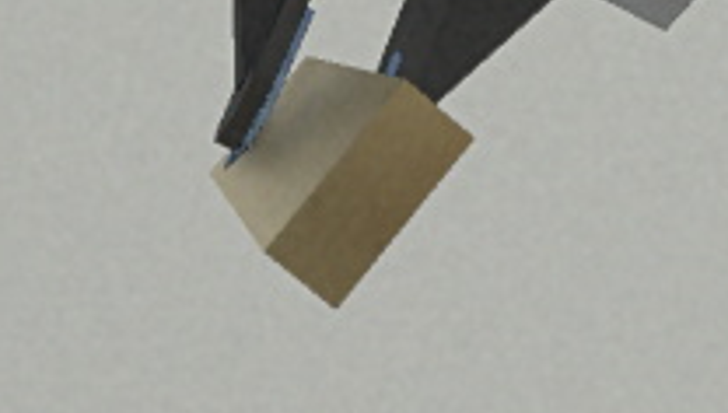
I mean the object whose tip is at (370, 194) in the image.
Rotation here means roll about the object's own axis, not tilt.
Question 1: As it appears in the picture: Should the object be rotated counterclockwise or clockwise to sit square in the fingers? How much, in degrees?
Counterclockwise, 13°

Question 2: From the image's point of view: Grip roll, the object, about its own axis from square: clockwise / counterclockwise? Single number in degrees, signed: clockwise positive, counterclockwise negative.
13

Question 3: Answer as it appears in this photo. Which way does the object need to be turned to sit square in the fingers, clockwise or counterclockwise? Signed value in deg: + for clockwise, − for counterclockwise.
-13
